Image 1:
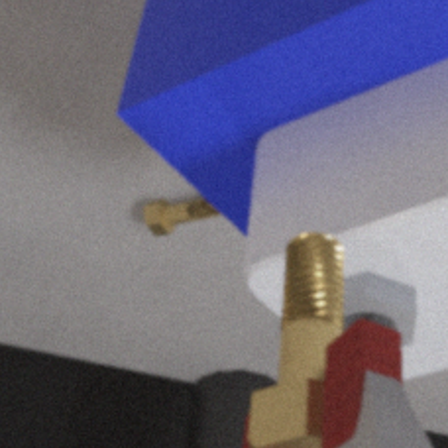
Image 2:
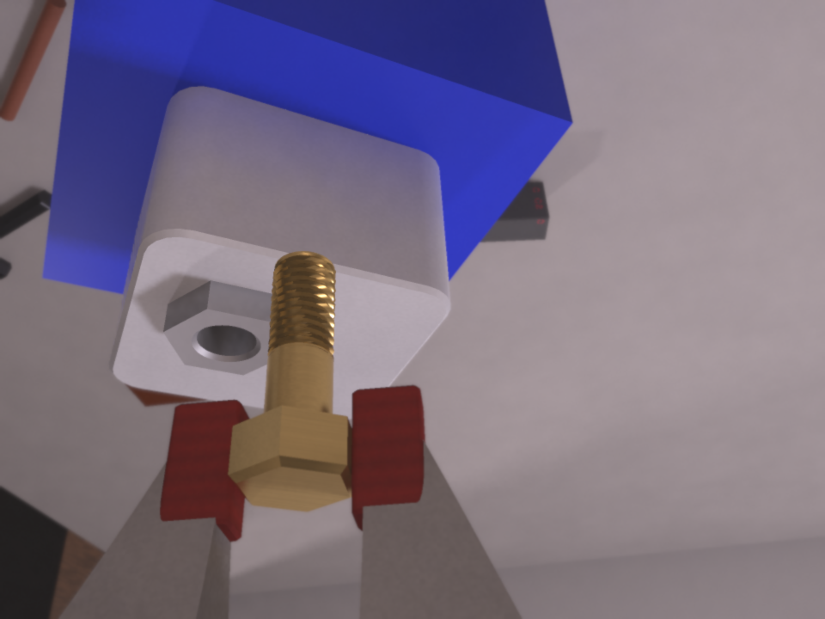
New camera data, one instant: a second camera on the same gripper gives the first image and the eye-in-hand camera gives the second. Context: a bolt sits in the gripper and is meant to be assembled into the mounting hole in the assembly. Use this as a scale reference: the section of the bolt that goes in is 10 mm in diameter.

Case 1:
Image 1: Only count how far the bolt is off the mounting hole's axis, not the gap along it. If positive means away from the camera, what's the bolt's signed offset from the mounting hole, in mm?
-28 mm
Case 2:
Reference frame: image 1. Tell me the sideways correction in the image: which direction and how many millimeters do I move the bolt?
Right, 9 mm
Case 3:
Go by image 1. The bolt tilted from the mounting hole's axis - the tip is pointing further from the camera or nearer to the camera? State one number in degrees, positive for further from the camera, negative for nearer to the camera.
0
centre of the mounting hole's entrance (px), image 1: (365, 329)
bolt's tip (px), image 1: (315, 249)
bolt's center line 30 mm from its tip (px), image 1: (309, 411)
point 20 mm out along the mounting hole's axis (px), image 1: (366, 420)
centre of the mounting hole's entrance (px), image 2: (226, 344)
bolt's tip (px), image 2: (304, 268)
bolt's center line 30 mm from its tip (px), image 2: (297, 440)
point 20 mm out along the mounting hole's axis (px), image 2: (215, 442)
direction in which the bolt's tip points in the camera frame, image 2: [-0.04, -0.82, 0.57]
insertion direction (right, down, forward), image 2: [-0.04, -0.82, 0.57]
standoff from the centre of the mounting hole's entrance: 2 mm
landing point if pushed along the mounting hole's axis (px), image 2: (305, 259)
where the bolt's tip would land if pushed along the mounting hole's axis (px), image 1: (315, 240)
